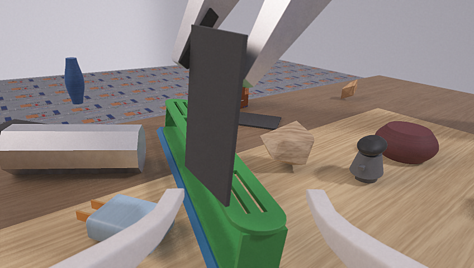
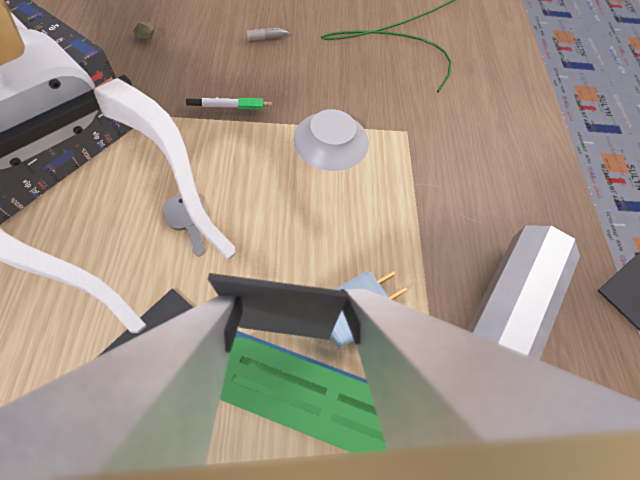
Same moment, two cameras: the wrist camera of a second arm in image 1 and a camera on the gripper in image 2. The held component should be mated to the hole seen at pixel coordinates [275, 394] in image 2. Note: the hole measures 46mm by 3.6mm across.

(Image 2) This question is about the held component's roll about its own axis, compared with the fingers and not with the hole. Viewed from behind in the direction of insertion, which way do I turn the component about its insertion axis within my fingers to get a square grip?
Anticlockwise
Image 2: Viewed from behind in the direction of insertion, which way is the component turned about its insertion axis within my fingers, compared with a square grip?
Clockwise
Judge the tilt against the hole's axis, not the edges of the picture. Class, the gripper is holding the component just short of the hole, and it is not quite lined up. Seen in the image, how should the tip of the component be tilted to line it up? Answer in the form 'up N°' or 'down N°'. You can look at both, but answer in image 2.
up 2.5°
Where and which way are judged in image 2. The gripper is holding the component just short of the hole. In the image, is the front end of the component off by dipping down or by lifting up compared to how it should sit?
down
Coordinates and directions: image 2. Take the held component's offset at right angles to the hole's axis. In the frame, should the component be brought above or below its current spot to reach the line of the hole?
Below
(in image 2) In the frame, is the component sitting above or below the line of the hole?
Above
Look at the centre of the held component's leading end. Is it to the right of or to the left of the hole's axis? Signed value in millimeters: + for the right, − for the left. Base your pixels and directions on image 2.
+4
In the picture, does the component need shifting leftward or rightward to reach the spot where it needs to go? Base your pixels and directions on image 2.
It needs shifting leftward.
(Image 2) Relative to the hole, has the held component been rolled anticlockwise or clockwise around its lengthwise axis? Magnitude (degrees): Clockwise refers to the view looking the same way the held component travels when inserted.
12.8° anticlockwise
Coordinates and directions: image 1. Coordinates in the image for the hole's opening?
(247, 188)
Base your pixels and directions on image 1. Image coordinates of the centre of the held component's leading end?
(204, 184)
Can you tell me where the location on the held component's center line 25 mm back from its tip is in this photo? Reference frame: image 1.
(208, 140)
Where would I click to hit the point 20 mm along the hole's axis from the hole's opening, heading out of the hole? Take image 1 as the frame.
(253, 158)
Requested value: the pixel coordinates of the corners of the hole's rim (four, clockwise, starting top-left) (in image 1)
(231, 170), (236, 170), (267, 211), (261, 212)
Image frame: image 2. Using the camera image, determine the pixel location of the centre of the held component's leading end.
(284, 331)
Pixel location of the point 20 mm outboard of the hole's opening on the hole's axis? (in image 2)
(272, 394)
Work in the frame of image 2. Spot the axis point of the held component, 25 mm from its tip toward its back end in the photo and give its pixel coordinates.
(283, 320)
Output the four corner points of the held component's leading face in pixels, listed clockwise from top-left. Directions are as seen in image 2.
(240, 323), (329, 335), (328, 340), (239, 328)
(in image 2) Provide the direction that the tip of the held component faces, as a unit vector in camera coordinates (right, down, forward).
[-0.05, 0.40, 0.91]
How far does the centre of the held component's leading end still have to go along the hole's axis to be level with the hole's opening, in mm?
9 mm
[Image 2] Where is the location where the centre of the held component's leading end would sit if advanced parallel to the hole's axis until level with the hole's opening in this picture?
(285, 334)
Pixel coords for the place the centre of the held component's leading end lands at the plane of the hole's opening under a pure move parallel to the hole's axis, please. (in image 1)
(203, 198)
